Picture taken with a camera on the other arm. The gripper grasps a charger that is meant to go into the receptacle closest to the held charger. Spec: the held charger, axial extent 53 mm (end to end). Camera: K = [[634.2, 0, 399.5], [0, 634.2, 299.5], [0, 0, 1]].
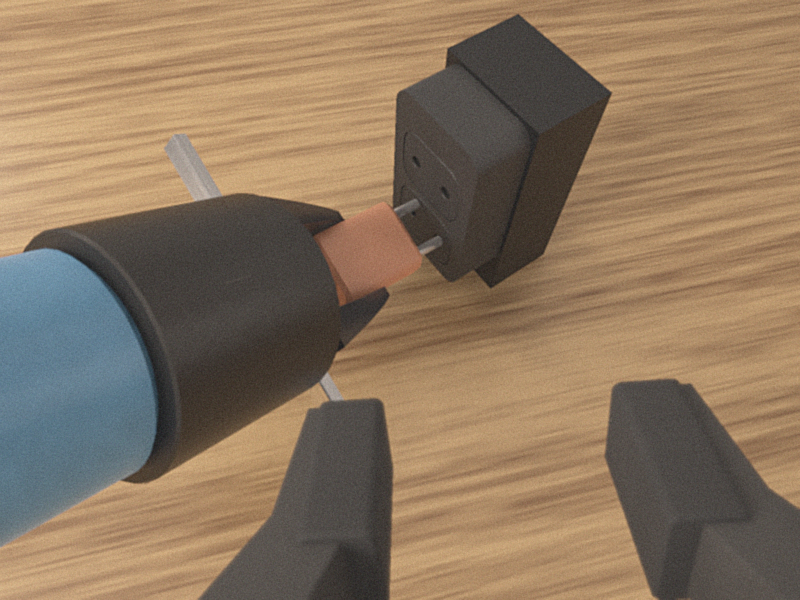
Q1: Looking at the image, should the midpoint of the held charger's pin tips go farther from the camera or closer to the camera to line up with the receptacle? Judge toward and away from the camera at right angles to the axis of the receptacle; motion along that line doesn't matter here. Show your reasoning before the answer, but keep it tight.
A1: Tip at (429, 221), receptacle at (424, 225)
Gap along the axis ≈ 0.6 mm
Pushed straight in, it lands at (430, 220)
Its miss has a component of 7.1 px closer to the camera
Scale that way ≈ 0.9 px/mm
Offset = 7.1 / 0.9 = 7.9 mm
=> farther
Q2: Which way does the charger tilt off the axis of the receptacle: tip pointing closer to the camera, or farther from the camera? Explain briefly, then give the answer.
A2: If it were straight, the charger would be seen about 66° from end-on
It's seen about 62° from end-on
Its tail end leans 66 - 62 = 4° closer to the camera, so its tip points farther from the camera
=> farther
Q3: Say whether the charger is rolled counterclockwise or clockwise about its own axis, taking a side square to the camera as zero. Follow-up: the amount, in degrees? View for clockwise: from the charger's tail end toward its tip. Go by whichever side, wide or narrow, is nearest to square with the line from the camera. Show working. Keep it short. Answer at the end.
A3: Across its tip, its midline runs from (415, 199) to (442, 244)
Square to the camera, that would run from (416, 197) to (441, 245)
So it's rolled about 9° counterclockwise
=> counterclockwise, 9°
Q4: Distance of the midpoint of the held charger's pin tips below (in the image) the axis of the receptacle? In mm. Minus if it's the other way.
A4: -0.7
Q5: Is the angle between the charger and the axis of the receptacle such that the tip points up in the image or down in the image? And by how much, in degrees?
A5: down, 2°
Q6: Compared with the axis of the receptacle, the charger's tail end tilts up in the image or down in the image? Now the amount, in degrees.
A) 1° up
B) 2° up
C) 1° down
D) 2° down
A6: B
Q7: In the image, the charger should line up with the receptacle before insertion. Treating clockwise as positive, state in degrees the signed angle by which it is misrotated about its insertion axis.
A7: +20°
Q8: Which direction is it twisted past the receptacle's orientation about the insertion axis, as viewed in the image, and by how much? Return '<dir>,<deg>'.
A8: clockwise,20
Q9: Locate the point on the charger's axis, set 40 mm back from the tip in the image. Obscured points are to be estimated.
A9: (352, 261)
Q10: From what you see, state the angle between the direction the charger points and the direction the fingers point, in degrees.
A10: 30°
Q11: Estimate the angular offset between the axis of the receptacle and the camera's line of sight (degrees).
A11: 67°
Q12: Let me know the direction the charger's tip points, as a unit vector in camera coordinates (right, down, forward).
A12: [0.80, -0.46, 0.39]
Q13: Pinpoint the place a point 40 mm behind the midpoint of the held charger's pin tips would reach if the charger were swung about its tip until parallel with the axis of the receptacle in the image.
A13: (352, 266)
